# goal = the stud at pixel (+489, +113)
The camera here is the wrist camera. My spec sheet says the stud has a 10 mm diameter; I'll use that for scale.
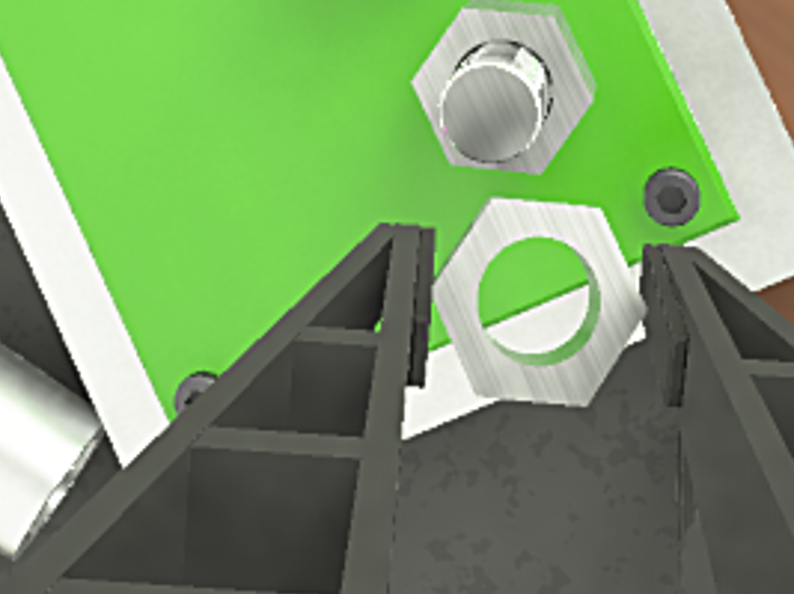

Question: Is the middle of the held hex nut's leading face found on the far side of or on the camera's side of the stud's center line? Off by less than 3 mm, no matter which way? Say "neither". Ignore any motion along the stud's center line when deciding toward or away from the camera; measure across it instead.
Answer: Far side

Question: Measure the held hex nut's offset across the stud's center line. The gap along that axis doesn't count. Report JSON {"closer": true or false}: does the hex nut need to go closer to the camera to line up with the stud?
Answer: {"closer": true}

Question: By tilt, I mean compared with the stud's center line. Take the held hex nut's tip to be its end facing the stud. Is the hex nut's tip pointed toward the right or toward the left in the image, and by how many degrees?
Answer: Toward the left, 3°

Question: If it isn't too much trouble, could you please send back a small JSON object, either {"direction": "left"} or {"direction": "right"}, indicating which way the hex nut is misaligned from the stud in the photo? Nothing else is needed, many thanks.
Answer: {"direction": "right"}

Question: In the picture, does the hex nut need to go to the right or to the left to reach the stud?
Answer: It needs to go to the left.

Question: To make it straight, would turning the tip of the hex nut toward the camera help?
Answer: Yes

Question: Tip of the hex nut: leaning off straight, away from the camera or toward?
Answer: Away

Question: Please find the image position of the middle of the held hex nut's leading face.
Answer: [531, 292]

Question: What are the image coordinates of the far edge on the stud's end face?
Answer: [472, 160]

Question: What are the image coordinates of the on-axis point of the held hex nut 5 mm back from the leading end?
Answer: [535, 297]

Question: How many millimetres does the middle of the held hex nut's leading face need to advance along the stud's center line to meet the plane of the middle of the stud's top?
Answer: Unclear when looking along the axis: roughly 0 to 9 mm. A look from the side would help.

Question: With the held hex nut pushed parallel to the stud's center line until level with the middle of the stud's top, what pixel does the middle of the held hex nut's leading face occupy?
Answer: [535, 276]

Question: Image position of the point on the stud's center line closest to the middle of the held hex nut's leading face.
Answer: [484, 124]

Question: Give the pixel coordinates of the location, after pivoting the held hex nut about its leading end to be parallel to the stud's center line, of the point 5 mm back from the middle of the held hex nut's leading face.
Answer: [526, 312]

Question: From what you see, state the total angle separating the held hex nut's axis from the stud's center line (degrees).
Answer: 17°
